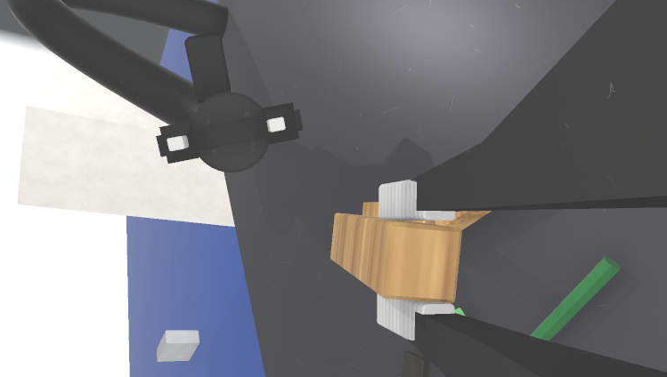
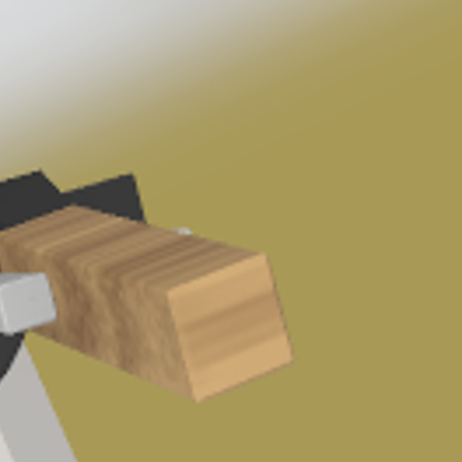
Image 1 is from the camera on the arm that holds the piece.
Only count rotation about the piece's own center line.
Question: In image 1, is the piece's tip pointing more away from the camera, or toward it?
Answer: away

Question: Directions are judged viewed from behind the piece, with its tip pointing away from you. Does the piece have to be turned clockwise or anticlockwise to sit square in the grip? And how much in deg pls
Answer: 4° anticlockwise

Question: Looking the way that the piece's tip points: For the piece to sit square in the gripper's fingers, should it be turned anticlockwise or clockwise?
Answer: anticlockwise

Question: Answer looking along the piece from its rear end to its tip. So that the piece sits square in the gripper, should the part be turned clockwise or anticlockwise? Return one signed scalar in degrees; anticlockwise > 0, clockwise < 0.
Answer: 4
